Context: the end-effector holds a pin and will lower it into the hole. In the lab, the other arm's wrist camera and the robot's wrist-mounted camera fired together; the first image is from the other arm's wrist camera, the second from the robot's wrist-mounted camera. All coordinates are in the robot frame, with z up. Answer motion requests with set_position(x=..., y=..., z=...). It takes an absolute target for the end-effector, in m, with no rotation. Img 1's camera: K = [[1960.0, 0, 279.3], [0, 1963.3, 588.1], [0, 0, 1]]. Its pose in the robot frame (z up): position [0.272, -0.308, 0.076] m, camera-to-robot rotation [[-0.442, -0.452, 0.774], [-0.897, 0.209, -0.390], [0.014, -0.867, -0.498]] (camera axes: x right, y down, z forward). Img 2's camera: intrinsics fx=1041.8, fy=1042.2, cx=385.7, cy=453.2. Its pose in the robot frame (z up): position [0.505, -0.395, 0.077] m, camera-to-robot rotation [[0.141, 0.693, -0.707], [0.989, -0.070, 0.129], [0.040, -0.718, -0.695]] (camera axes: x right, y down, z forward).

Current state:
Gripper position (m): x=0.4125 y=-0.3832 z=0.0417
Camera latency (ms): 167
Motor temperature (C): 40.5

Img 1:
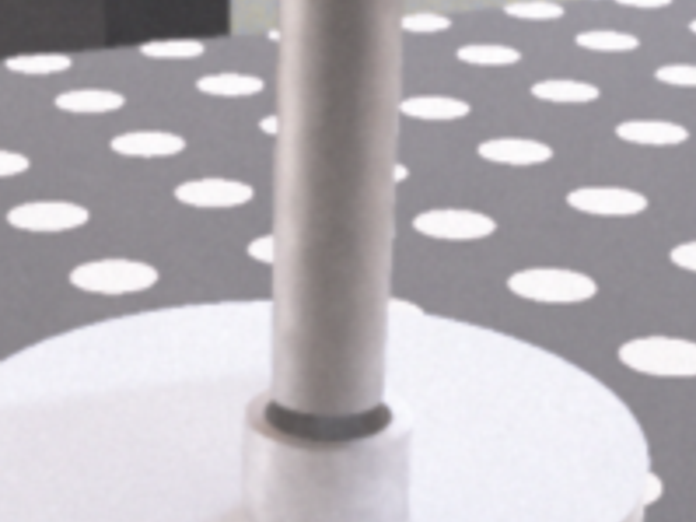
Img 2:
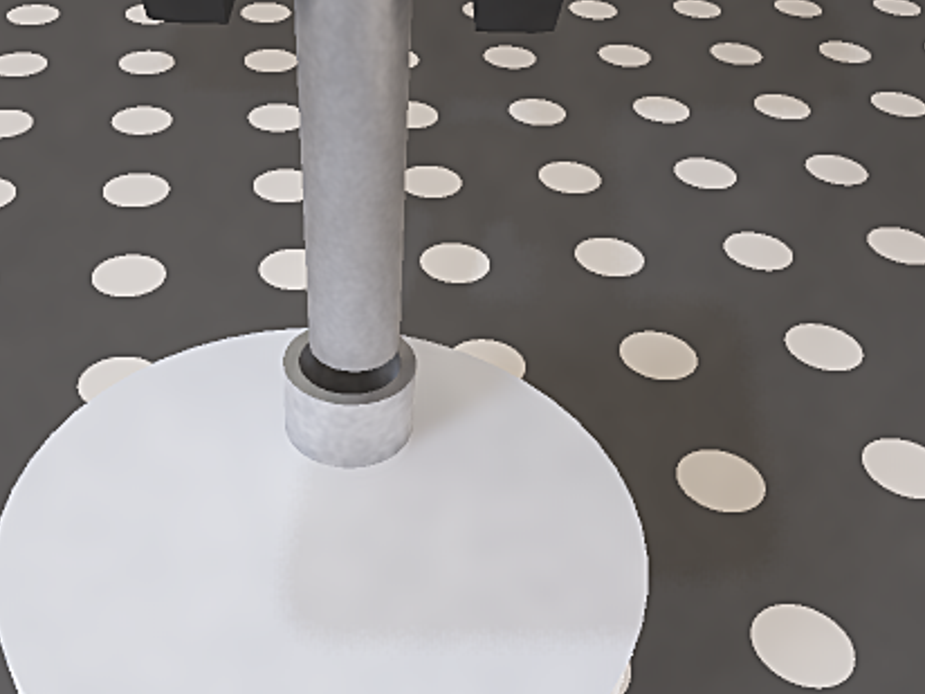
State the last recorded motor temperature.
40.5 C
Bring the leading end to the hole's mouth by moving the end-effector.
set_position(x=0.4131, y=-0.3837, z=0.0394)
